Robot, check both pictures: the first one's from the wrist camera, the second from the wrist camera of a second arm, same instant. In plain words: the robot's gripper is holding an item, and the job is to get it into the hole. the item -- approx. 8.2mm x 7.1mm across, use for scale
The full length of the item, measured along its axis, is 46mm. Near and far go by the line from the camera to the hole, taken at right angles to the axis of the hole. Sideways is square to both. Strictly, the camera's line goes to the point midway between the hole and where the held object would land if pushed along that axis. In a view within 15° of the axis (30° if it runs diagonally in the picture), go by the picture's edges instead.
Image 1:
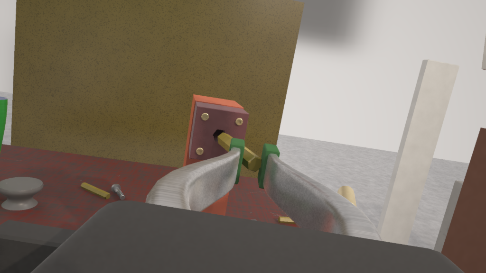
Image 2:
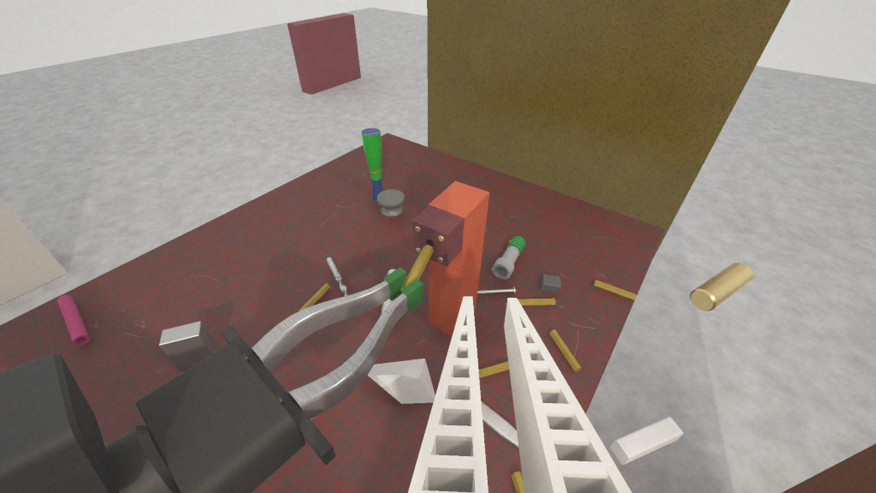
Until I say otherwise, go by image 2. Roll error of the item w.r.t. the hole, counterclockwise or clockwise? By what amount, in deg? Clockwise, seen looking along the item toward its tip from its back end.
Clockwise, 15°
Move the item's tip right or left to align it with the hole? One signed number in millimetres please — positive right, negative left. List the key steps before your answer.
Tip at [428, 248], hole at [429, 243]
Gap along the axis ≈ 4.2 mm
Pushed straight in, it lands at [431, 245]
Its miss has a component of 2.3 px right
Scale that way ≈ 1.3 px/mm
Offset = 2.3 / 1.3 = 1.8 mm
=> -1.8
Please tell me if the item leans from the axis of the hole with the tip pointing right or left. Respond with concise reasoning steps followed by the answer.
Tip at [428, 248]
30 mm back along its center line: [414, 275]
If it were straight, that would be at [405, 271]
The difference has a component of 8.7 px right
At about 1.41 px/mm, that's 8.7 / 1.41 = 6.2 mm
Its back end leans asin(6.2 / 30) = 12° that way, so its tip points left
=> Left
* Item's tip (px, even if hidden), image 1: [223, 138]
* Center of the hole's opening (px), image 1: [219, 135]
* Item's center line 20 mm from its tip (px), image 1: [235, 148]
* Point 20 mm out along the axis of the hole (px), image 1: [223, 143]
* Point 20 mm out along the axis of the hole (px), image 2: [415, 258]
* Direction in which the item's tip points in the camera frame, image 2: [0.32, -0.63, 0.71]
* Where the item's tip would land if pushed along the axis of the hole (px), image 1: [222, 137]
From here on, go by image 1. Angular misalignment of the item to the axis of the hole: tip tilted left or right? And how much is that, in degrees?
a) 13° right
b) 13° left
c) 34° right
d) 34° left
b
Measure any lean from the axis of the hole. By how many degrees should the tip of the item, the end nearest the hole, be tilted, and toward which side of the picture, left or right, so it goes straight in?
13° to the right
